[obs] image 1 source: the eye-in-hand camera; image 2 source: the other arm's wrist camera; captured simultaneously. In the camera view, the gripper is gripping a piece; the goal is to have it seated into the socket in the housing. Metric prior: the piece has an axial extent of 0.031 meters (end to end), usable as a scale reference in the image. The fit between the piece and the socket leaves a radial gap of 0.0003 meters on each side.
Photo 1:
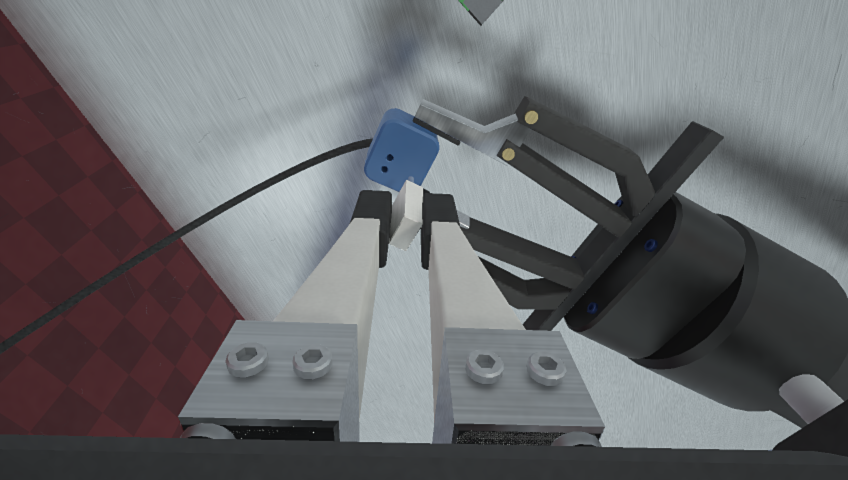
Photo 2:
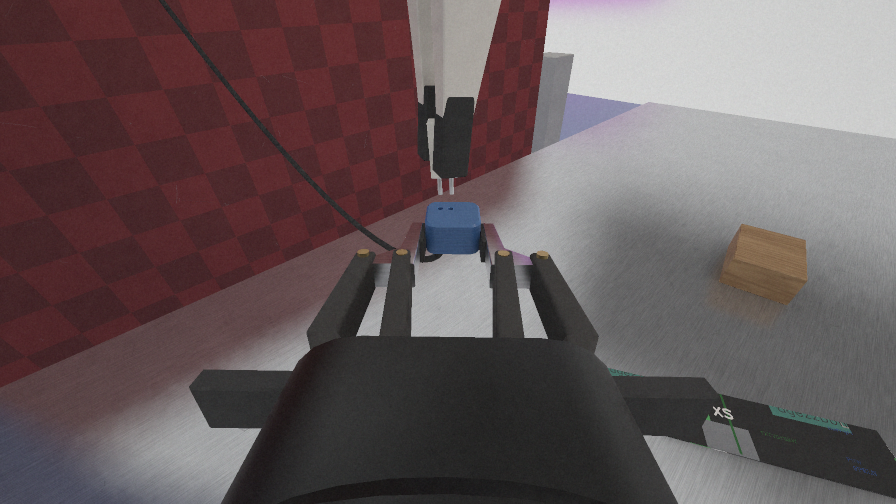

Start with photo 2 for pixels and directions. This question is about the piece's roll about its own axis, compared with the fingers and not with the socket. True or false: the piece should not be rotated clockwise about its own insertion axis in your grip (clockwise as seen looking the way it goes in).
True
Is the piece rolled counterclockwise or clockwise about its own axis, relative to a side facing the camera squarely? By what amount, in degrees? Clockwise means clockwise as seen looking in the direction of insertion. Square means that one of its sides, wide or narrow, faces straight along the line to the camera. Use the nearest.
Unclear from this view: probably between 22.0° clockwise and 7.0° counterclockwise. I'd look again from closer, or from another side.
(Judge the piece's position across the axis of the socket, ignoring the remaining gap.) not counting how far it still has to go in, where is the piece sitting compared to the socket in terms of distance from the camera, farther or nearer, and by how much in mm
nearer, 8 mm
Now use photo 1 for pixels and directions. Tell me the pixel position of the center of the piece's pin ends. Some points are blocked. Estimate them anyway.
(407, 184)
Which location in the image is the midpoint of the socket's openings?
(387, 163)
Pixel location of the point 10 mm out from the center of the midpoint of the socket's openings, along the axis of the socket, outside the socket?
(385, 174)
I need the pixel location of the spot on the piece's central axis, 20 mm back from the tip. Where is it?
(406, 213)
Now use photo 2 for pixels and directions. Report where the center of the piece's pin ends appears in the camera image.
(446, 193)
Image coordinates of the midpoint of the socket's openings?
(445, 208)
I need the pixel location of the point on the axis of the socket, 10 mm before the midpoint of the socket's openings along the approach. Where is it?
(445, 189)
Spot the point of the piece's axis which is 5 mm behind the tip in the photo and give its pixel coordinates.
(445, 183)
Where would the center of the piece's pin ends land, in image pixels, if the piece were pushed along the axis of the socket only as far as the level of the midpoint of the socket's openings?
(446, 217)
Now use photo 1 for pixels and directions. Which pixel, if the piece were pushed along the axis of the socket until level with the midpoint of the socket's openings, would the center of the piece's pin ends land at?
(407, 171)
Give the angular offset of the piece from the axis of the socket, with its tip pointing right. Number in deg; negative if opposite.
+1.1
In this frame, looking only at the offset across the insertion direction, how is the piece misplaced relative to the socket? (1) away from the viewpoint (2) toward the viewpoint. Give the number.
1
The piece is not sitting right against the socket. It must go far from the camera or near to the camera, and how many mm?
Near to the camera, by 2 mm.
